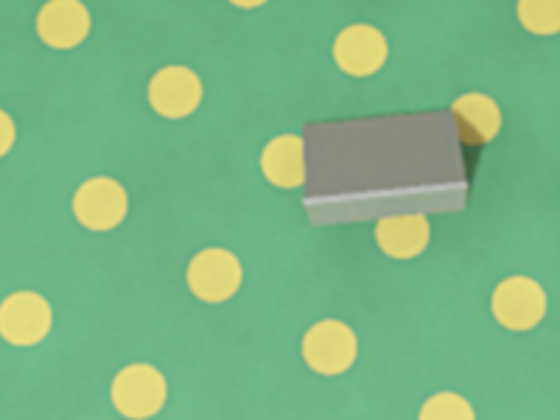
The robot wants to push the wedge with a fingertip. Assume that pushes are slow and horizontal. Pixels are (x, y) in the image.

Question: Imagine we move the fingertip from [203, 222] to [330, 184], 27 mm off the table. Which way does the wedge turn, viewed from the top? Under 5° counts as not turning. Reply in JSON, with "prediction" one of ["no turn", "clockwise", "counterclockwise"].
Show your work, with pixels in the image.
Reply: In the image, it goes mostly right.
The center of mass is at [383, 174]. Projected to the push's height, it's at [383, 169].
The push's line passes through the center of mass.
Pushing right, through the center of mass, slides it with almost no turn.
Answer: {"prediction": "no turn"}
